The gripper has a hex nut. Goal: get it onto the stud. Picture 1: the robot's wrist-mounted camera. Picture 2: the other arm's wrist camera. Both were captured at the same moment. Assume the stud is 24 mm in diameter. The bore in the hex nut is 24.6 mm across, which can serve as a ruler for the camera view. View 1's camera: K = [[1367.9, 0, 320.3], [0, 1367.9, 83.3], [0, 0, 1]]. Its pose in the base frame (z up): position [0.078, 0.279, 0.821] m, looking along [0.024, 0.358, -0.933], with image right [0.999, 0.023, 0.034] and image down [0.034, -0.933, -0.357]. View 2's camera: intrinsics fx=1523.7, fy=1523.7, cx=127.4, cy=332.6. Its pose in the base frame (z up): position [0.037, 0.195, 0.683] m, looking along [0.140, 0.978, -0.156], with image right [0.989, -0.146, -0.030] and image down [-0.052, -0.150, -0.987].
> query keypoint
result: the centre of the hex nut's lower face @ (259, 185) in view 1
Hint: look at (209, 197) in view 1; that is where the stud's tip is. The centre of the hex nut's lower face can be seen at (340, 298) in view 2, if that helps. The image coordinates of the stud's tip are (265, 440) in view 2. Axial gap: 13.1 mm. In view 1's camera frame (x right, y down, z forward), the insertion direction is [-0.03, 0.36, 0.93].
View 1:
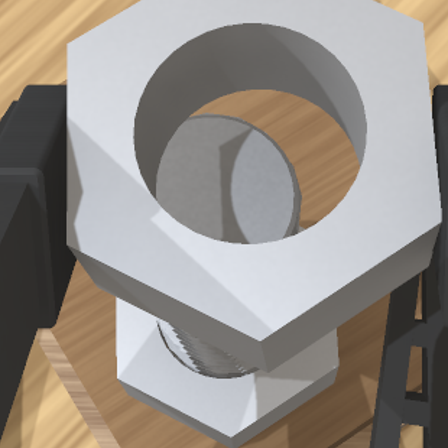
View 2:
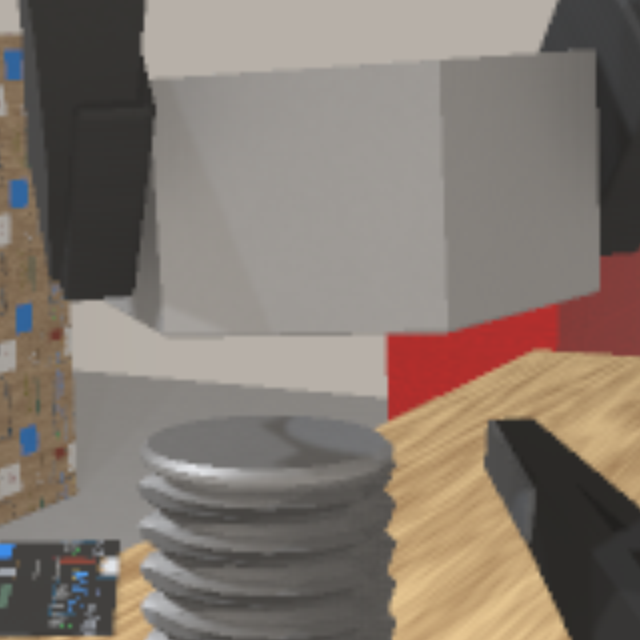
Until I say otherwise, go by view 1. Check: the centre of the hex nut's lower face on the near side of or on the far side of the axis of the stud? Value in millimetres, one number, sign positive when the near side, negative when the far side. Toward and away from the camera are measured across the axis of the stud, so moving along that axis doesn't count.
3
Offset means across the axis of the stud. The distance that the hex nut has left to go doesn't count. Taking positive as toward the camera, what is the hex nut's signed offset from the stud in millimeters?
+3 mm
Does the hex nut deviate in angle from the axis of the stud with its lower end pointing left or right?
Right
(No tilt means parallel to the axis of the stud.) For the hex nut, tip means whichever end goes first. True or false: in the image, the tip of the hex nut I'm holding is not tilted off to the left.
True
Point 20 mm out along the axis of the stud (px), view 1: (201, 148)
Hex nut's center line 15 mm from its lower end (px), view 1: (252, 146)
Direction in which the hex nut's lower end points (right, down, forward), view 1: [0.00, 0.36, 0.93]
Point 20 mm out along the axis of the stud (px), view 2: (261, 222)
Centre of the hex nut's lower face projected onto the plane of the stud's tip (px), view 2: (341, 441)
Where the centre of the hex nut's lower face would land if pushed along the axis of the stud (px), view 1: (259, 215)
